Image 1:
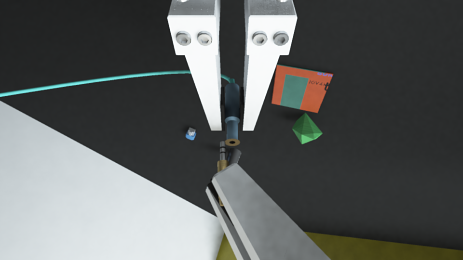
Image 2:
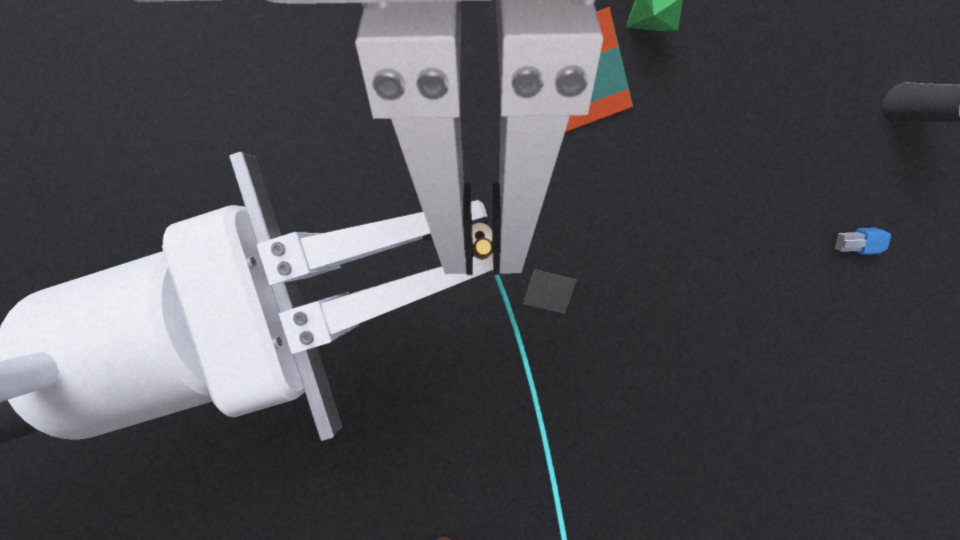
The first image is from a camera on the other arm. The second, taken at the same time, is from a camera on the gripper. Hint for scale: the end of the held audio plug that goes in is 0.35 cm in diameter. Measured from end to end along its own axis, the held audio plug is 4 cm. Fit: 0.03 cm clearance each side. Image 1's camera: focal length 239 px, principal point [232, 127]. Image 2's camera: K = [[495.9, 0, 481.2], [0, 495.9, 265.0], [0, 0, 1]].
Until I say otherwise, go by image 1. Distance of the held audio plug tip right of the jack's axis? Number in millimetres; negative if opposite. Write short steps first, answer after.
Tip at [222, 141], jack at [232, 142]
Gap along the axis ≈ 0.2 mm
Pushed straight in, it lands at [222, 141]
Its miss has a component of 9.6 px left
Scale that way ≈ 1.55 px/mm
Offset = 9.6 / 1.55 = 6.2 mm
Answer: -6.2

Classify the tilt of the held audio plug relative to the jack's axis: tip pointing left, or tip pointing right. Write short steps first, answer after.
Tip at [222, 141]
10 mm back along its center line: [223, 156]
If it were straight, that would be at [222, 155]
The difference has a component of 0.6 px right
At about 1.61 px/mm, that's 0.6 / 1.61 = 0.4 mm
Its tail end leans asin(0.4 / 10) = 2° that way, so its tip points left
Answer: Left

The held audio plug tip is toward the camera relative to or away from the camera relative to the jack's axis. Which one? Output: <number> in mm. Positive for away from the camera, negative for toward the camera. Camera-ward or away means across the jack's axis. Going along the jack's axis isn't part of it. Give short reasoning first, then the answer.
Tip at [222, 141], jack at [232, 142]
Gap along the axis ≈ 0.2 mm
Pushed straight in, it lands at [222, 141]
Its miss has a component of 0.9 px toward the camera
Scale that way ≈ 0.74 px/mm
Offset = 0.9 / 0.74 = 1.2 mm
Answer: -1.2

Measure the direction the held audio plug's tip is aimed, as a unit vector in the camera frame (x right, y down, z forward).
[-0.04, -0.87, 0.50]

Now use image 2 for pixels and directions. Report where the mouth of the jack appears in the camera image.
[479, 235]

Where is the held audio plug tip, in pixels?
[481, 251]

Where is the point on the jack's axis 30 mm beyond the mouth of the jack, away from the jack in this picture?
[479, 233]

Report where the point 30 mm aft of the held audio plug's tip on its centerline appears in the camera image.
[482, 248]

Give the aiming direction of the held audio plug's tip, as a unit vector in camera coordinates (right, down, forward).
[-0.02, 0.01, 1.00]

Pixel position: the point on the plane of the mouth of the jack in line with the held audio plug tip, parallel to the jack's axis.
[481, 251]

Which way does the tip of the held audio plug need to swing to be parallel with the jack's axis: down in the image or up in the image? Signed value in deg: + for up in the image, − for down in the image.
3
